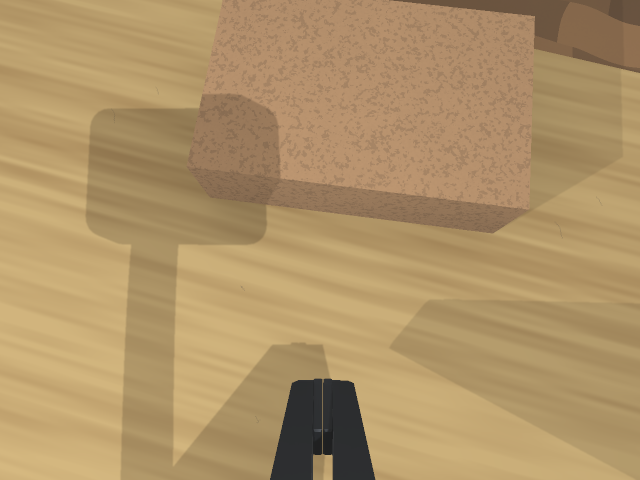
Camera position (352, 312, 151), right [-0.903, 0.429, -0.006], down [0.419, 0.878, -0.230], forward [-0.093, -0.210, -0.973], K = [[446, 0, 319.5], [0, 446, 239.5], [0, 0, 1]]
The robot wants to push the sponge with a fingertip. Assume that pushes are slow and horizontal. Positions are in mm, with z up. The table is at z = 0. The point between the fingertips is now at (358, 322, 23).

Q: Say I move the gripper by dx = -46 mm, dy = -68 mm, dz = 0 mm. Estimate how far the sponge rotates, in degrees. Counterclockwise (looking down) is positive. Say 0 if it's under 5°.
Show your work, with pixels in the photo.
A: The push goes from (322, 390) to (362, 120).
In the photo, it goes mostly up.
The center of mass is at (363, 111). Projected to the push's height, it's at (366, 97).
The push's line passes through the center of mass.
Pushing up, through the center of mass, slides it with almost no turn.
Answer: 0

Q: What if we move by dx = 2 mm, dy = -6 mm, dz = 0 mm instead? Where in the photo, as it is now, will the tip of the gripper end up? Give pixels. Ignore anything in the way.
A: (307, 373)
